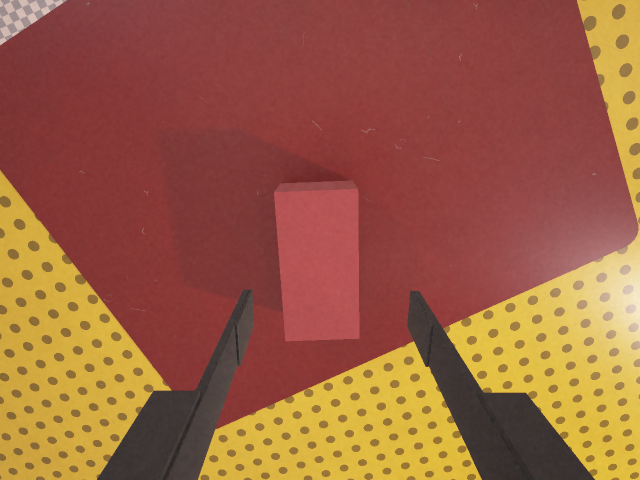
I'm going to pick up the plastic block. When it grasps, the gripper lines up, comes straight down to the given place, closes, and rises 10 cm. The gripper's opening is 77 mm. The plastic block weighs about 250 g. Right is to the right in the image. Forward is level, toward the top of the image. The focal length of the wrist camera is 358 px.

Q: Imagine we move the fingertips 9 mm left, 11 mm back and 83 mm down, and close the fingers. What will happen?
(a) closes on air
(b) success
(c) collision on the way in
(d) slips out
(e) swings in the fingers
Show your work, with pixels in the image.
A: Open fingertips: [261, 266] and [367, 267]
Their height above the table: 40 mm
Way in: clear.
The fingers overlap it by 3 mm from their tips.
Width at the pads: 57 mm
Once gripped, the pads press on it head-on.
Weight: about 250 g
Center of mass: [319, 259], 1 mm horizontally from the middle of where it's gripped
The pads can hold that.
Answer: b
